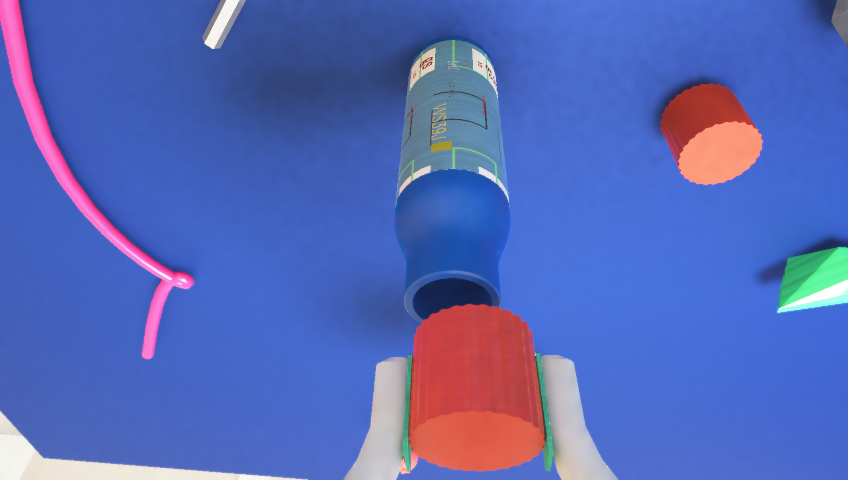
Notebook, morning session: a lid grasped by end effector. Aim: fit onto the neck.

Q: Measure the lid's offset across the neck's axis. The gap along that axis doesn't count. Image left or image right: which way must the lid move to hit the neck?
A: Image left
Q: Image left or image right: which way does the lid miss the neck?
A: Image right
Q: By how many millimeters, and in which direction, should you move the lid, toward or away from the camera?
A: 5 mm toward the camera
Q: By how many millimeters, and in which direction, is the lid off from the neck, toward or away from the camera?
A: 5 mm away from the camera
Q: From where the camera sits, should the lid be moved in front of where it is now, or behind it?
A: in front
